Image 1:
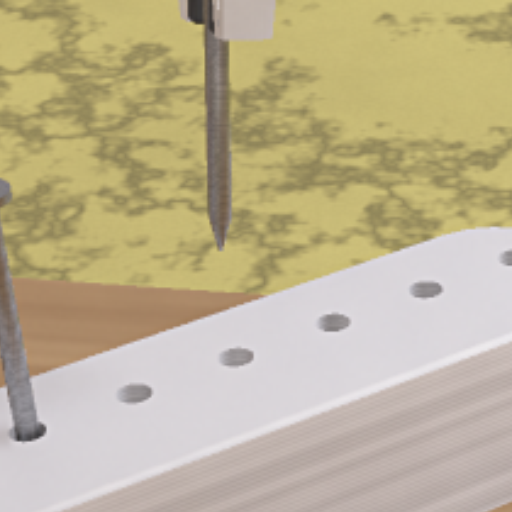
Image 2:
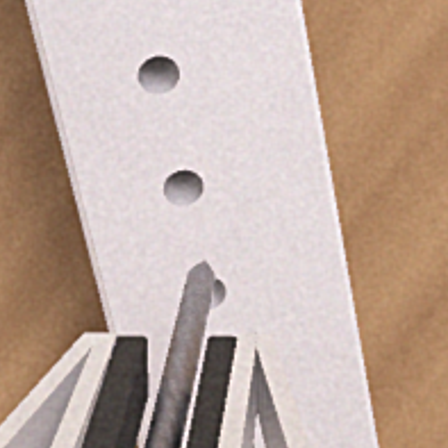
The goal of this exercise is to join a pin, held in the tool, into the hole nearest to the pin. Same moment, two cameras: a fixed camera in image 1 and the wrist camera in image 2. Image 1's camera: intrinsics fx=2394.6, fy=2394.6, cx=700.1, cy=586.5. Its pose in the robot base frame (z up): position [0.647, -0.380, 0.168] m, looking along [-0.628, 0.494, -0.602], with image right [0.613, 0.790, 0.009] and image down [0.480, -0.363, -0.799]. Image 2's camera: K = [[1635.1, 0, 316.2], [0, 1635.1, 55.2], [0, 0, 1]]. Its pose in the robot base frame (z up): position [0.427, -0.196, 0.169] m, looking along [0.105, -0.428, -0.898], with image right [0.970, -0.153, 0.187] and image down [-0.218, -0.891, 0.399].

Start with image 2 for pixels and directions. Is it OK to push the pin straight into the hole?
No. Tilt the pin's back end 10° right and 12° farther from the camera, pivoting on its tip. Then guide it straight in.
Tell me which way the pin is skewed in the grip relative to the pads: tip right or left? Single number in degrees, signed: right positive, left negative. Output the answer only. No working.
0
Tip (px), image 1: (220, 250)
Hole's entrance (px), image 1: (235, 357)
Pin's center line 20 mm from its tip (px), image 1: (217, 69)
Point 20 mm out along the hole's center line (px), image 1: (216, 201)
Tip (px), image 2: (204, 261)
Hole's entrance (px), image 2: (183, 188)
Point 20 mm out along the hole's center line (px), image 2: (208, 292)
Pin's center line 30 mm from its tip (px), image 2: (171, 409)
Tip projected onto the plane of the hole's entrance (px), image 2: (187, 190)
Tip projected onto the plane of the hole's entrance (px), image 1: (234, 359)
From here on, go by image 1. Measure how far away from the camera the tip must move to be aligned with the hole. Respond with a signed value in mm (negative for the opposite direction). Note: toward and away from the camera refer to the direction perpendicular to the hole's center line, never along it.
0.5
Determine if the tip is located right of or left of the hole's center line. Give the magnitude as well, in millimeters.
Left, 0.2 mm
